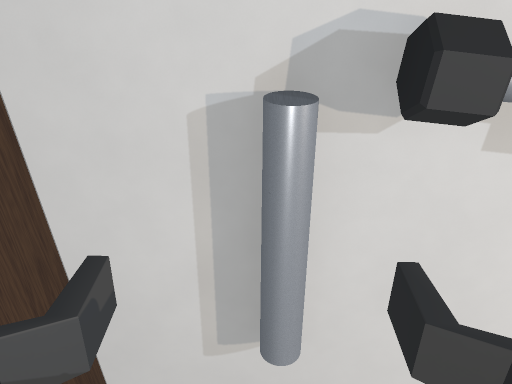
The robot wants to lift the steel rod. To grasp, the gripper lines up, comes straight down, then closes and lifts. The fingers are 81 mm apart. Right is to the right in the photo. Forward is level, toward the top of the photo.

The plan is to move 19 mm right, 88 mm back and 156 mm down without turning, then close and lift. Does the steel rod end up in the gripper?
Yes
